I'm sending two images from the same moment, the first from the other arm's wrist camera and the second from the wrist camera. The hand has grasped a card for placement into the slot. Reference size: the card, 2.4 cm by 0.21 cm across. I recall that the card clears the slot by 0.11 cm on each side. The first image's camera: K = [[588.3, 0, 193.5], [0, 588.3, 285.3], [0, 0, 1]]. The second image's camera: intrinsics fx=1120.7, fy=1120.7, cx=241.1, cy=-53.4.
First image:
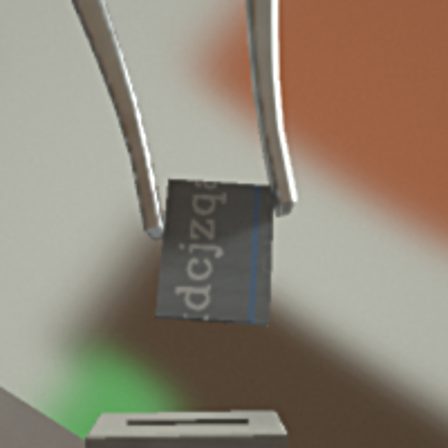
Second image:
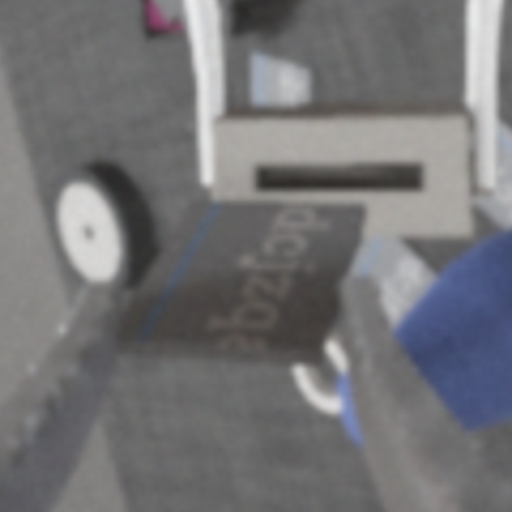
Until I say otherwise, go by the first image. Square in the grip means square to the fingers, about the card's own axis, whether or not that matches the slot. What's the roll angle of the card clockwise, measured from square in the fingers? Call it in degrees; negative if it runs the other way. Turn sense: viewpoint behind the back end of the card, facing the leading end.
-5
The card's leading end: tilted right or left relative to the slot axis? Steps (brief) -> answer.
Leading end at (212, 321)
30 mm back along its center line: (220, 191)
If it were straight, that would be at (209, 178)
The difference has a component of 11.8 px right
At about 4.59 px/mm, that's 11.8 / 4.59 = 2.6 mm
Its back end leans asin(2.6 / 30) = 5° that way, so its leading end points left
Answer: left
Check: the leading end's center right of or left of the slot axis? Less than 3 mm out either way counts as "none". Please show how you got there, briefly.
Leading end at (212, 321), slot at (187, 422)
Gap along the axis ≈ 21.3 mm
Pushed straight in, it lands at (214, 421)
Its miss has a component of 26.9 px right
Scale that way ≈ 4.71 px/mm
Offset = 26.9 / 4.71 = 5.7 mm
Answer: right
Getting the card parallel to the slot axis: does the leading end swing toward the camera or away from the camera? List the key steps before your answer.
If it were straight, the card would be seen about 85° from end-on
It's seen about 103° from end-on
Its back end leans 103 - 85 = 18° away from the camera, so its leading end points toward the camera
Answer: away
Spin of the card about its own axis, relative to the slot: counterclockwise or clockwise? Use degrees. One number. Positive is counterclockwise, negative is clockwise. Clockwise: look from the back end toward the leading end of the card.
0
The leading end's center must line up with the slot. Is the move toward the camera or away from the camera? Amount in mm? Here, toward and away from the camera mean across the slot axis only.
toward, 0.5 mm
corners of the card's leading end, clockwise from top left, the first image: (155, 316), (269, 324), (268, 326), (156, 318)
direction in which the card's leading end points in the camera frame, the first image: [-0.07, 0.96, -0.28]
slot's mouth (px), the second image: (338, 177)
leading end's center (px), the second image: (278, 207)
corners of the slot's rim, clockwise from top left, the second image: (253, 164), (424, 162), (425, 190), (254, 191)
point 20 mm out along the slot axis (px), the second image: (321, 201)
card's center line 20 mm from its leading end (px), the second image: (240, 291)
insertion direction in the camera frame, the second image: [0.20, 0.04, 0.98]
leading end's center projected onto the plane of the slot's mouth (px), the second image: (301, 181)
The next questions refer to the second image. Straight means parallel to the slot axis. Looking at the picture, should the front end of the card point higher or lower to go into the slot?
lower
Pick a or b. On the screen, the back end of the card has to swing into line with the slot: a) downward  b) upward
b
